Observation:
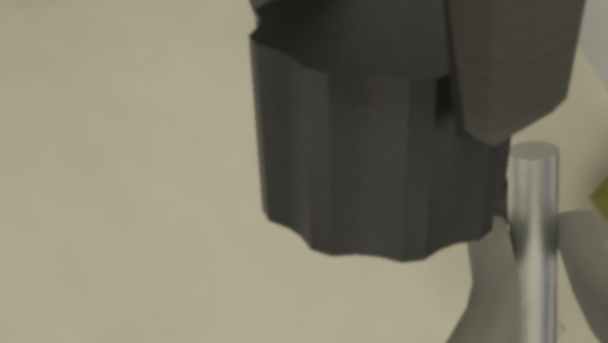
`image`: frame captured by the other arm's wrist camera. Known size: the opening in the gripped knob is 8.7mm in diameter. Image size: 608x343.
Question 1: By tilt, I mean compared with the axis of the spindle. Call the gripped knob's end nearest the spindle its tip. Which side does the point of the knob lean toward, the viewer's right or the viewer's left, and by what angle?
The viewer's left, 7°
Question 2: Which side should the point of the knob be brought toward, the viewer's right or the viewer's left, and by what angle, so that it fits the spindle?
The viewer's right, 7°
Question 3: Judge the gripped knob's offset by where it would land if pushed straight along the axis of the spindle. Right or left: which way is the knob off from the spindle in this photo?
It's off to the left.
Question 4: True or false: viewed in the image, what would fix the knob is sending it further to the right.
True
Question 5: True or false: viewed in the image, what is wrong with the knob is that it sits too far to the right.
False
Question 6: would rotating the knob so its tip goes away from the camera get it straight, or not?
no
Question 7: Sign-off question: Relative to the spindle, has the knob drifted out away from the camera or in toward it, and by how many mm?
In toward the camera, 22 mm
